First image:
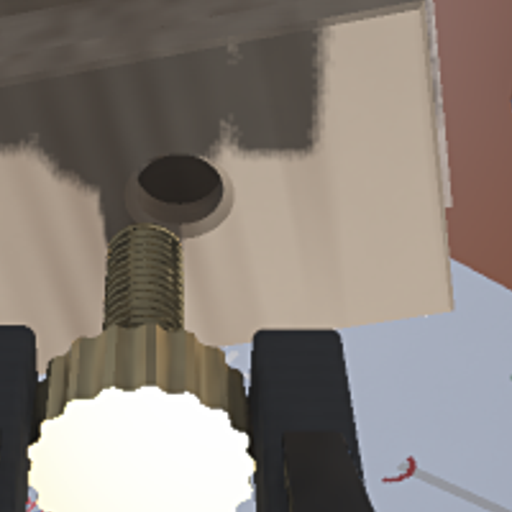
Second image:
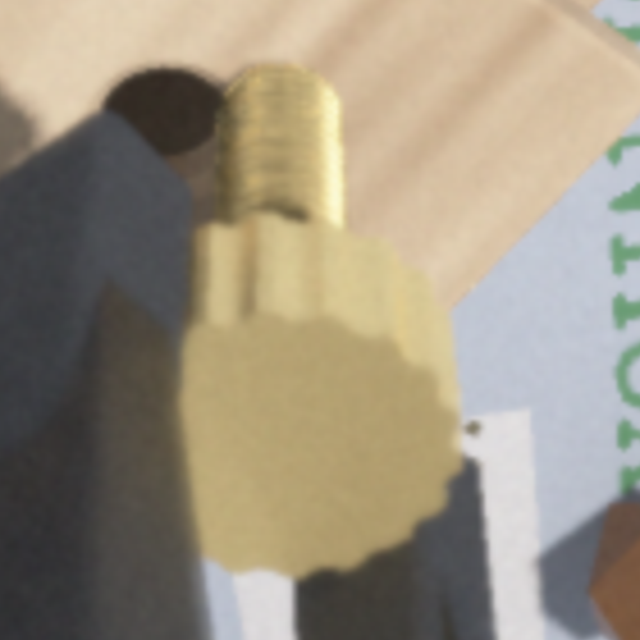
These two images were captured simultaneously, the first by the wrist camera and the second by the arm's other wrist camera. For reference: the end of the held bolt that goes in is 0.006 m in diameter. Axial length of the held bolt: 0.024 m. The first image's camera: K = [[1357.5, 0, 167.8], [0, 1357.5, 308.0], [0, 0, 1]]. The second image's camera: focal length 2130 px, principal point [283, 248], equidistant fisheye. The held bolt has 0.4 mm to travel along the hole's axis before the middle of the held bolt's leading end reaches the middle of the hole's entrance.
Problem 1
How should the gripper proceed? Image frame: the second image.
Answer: Tilt the held bolt's tail end 4 deg right and 3 deg toward the camera, pivoting on its tip. Move the held bolt 5.6 mm left and 1.0 mm away from the camera. Then push it straight in.
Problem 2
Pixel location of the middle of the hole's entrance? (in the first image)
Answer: [179, 196]
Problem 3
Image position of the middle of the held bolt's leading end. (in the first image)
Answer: [145, 252]
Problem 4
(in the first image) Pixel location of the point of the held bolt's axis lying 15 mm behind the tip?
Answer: [142, 381]
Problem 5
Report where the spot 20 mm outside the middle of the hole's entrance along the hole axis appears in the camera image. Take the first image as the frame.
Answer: [182, 393]
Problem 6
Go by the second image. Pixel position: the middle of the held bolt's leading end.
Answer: [280, 111]
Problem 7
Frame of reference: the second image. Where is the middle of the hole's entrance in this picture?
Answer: [164, 134]
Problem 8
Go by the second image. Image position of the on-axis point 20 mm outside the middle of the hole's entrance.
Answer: [175, 392]
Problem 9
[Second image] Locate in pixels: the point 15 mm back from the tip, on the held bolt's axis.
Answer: [280, 311]
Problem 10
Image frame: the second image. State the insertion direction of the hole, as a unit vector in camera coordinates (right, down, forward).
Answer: [-0.07, -0.57, 0.82]
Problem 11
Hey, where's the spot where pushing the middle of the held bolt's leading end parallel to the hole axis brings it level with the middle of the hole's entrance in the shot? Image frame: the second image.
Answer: [279, 107]
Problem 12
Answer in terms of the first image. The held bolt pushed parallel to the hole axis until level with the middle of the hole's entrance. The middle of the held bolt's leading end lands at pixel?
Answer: [145, 249]
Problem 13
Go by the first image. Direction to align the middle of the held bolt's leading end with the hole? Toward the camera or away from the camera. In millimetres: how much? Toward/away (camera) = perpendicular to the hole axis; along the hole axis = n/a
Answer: 5.1 mm toward
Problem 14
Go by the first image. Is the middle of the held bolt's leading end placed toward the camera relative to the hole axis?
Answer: No
